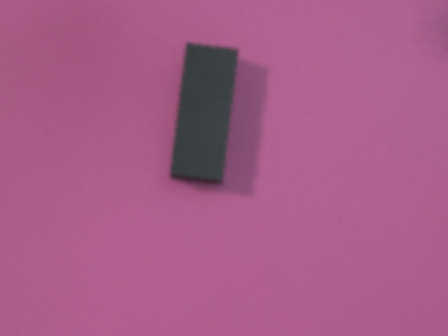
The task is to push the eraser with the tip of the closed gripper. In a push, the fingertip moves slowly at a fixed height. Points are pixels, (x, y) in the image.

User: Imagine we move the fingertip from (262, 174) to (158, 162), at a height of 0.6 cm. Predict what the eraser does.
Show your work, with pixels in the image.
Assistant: In the image, it goes mostly left.
The center of mass is at (204, 114).
The push's line passes below the center of mass.
Pushing left, below the center of mass, turns it clockwise.
Answer: It slides, and turns clockwise by about 55° (seen from above).
